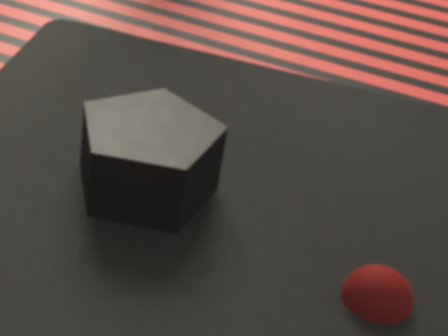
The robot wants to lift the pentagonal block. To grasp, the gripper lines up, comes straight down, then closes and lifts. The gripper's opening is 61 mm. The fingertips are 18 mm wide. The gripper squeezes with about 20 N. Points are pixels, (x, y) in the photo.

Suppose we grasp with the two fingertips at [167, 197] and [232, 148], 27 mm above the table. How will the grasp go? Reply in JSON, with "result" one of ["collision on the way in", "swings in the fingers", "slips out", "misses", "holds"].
{"result": "holds"}
